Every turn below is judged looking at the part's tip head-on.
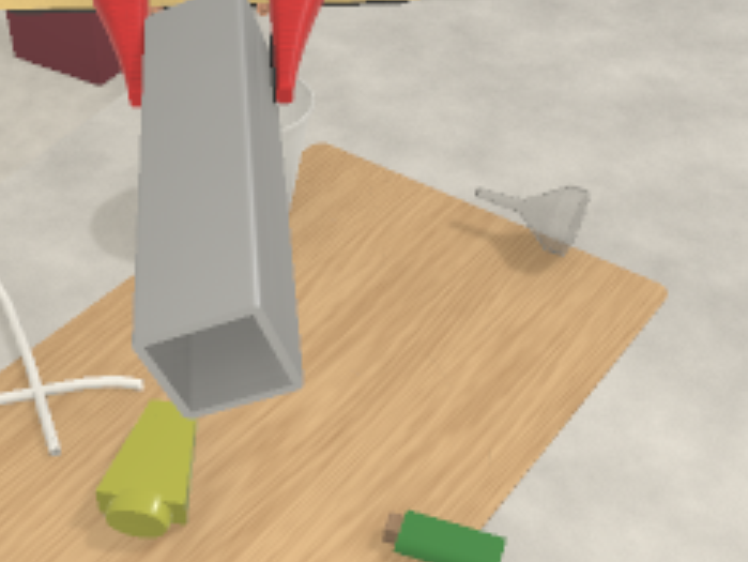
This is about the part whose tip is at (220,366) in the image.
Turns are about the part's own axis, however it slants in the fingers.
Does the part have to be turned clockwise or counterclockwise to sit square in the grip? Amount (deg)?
20.9 degrees clockwise
